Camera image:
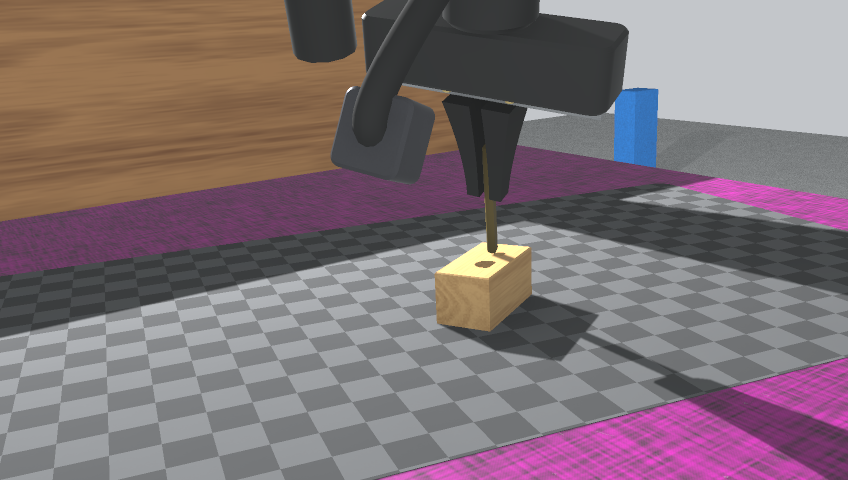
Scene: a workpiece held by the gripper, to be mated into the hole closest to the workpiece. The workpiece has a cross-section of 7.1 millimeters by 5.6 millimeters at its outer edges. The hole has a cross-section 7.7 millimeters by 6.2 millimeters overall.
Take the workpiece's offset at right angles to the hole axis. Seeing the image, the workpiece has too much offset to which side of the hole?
The left

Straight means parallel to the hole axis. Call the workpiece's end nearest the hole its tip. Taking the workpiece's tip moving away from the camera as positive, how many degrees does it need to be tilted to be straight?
-18.0°
